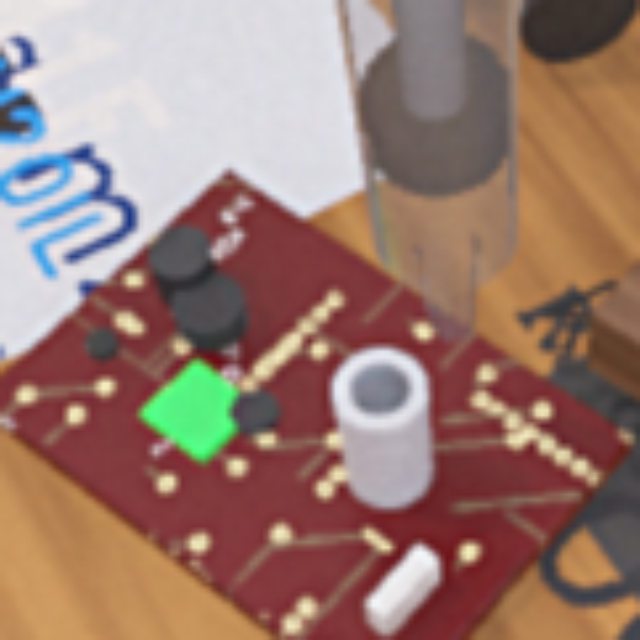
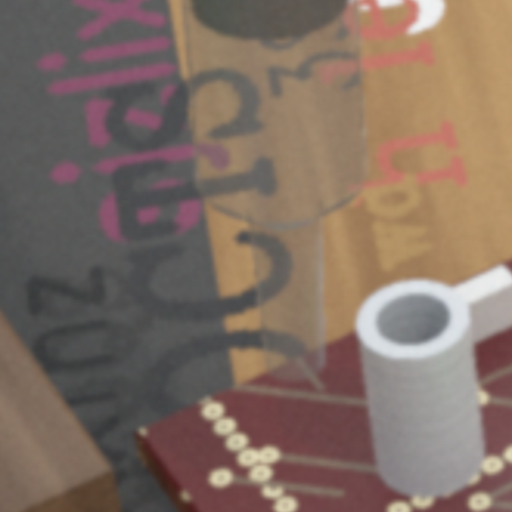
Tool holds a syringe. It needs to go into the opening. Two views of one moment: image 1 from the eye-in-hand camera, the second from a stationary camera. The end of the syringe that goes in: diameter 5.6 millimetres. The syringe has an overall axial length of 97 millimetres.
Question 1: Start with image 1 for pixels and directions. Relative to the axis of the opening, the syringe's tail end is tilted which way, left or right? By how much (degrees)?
left, 1 deg
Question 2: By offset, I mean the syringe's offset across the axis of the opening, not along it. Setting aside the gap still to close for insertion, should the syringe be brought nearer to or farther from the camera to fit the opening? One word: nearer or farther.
nearer
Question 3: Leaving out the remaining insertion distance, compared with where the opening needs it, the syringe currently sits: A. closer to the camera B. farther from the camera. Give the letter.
B
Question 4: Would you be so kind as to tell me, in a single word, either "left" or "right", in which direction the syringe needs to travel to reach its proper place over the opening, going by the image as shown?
left
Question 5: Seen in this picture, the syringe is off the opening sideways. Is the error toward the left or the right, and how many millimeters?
Toward the right, 7.4 mm
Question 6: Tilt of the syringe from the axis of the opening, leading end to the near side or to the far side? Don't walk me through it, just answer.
far side
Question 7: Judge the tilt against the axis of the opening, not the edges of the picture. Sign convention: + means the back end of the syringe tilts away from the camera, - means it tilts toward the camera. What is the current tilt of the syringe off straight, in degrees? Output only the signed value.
-8
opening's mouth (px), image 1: (379, 389)
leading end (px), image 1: (452, 319)
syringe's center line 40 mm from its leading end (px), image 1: (434, 83)
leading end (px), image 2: (295, 363)
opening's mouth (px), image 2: (413, 319)
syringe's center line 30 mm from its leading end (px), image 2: (272, 34)
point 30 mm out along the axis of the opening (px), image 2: (374, 21)
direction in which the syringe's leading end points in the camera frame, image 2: [0.00, 0.86, 0.51]
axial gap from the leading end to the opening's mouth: 0.4 mm
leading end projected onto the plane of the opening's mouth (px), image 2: (295, 367)
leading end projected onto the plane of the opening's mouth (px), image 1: (452, 322)
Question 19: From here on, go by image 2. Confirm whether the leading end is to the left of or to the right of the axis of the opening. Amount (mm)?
left, 9.5 mm
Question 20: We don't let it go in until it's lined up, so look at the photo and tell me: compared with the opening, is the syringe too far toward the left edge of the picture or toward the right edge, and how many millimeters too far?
Toward the left edge, 9.5 mm
